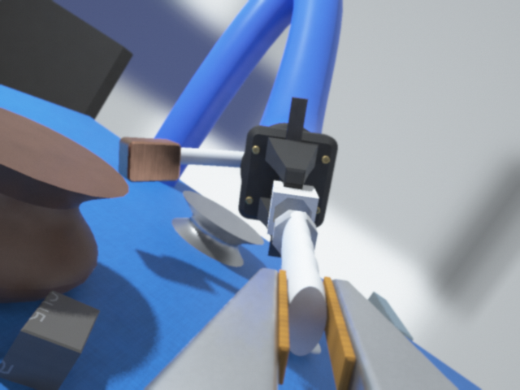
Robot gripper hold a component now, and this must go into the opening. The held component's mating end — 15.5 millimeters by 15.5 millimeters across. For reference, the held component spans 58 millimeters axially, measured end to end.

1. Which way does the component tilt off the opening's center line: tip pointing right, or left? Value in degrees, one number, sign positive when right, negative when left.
0
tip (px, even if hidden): (293, 229)
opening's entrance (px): (292, 216)
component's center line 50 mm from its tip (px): (302, 300)
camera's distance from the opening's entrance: 14.6 cm
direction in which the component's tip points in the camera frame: [0.06, -0.24, 0.97]
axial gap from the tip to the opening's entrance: 16 mm
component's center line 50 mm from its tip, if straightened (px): (302, 300)
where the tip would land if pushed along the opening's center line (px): (292, 216)
